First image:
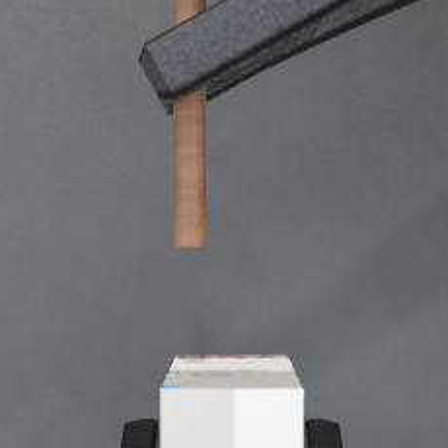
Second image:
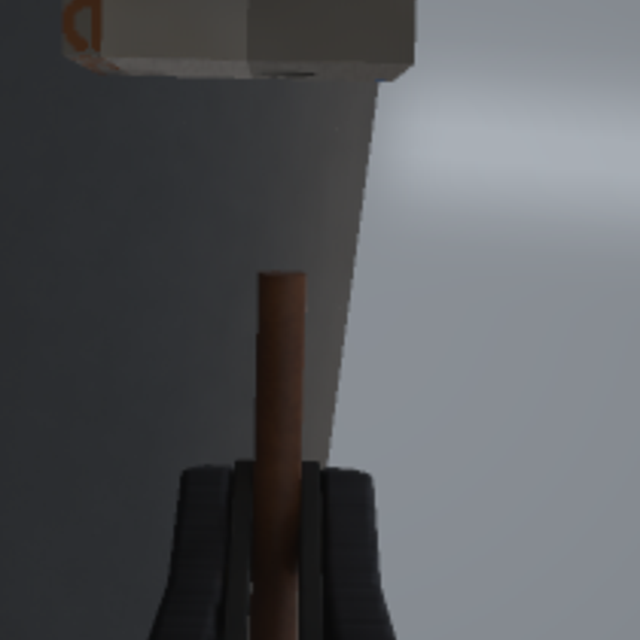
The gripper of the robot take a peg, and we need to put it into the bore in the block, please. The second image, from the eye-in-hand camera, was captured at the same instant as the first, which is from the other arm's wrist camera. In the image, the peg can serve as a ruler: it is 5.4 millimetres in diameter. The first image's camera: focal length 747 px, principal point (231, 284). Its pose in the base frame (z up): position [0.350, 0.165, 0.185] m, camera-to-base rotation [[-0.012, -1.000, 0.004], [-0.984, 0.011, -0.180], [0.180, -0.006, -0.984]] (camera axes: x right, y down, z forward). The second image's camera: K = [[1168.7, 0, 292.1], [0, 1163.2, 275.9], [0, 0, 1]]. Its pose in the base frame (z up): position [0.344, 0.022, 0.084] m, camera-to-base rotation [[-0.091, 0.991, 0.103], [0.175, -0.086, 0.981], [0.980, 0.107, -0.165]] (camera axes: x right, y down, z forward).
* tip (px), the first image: (190, 246)
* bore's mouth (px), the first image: (211, 374)
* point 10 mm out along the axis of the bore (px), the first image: (211, 315)
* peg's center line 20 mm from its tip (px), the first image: (190, 124)
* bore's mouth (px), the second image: (286, 74)
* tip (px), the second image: (282, 272)
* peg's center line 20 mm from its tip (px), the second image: (277, 449)
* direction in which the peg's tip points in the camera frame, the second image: [0.03, -1.00, -0.09]
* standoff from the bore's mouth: 21.6 mm
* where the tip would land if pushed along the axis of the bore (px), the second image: (287, 76)
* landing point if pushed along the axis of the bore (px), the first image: (190, 374)
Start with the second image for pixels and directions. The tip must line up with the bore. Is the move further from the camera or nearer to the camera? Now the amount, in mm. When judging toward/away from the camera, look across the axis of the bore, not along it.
3.5 mm nearer
